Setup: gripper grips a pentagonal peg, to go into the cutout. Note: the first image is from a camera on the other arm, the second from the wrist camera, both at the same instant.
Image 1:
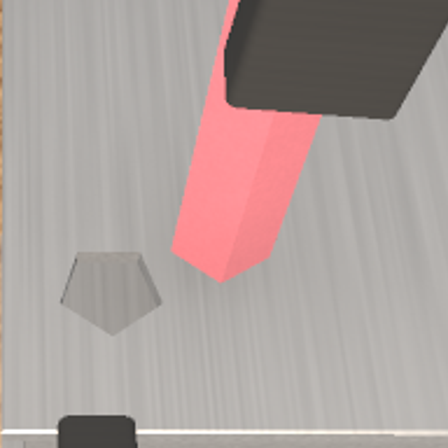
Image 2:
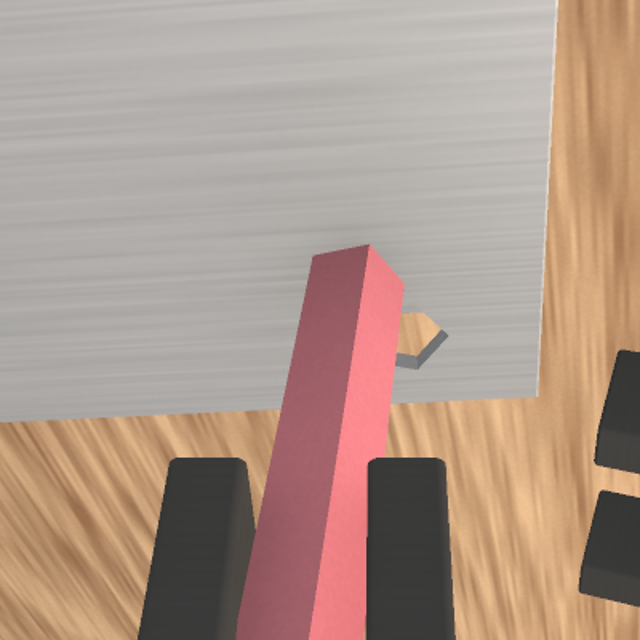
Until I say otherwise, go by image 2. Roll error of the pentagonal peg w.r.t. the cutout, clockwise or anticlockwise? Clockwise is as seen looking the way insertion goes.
clockwise
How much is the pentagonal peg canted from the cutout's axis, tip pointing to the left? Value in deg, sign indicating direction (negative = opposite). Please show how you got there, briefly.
Tip at (354, 280)
50 mm back along its center line: (310, 552)
If it were straight, that would be at (347, 553)
The difference has a component of 36.9 px to the left
At about 8.25 px/mm, that's 36.9 / 8.25 = 4.5 mm
Its back end leans asin(4.5 / 50) = 5° that way, so its tip points to the right
=> -5
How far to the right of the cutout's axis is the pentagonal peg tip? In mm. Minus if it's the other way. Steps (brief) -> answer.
Tip at (354, 280), cutout at (400, 338)
Gap along the axis ≈ 3.6 mm
Pushed straight in, it lands at (354, 265)
Its miss has a component of 45.6 px to the left
Scale that way ≈ 6.24 px/mm
Offset = 45.6 / 6.24 = 7.3 mm
=> -7.3
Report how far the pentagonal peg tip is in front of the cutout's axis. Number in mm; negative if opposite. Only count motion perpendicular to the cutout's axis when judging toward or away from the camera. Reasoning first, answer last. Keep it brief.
Image 2: tip at (354, 280), cutout at (400, 338)
Image 1: tip at (219, 241), cutout at (110, 288)
Let g be the gap along the axis, d the offset away from image 2's camera, and s the offset to the right in image 2
s ≈ -7.3 mm
In image 2 it looks -8.9 mm out along the axis: 0.7 g + 0.72 d + 0.02 s = -8.9
In image 1 it looks 14.6 mm across the axis (right is positive): -0.99 d + 0.13 s = 14.6
Solving: g = 3.6 mm, d = -15.7 mm
=> 15.7
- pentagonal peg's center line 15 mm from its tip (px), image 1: (239, 174)
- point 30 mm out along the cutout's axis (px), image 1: (133, 168)
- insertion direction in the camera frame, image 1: [0.00, 0.44, 0.90]
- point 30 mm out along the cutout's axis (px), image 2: (402, 480)
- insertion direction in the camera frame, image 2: [0.01, -0.73, 0.68]
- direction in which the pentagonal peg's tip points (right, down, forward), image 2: [0.10, -0.73, 0.67]
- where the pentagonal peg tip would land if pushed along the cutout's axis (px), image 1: (215, 254)
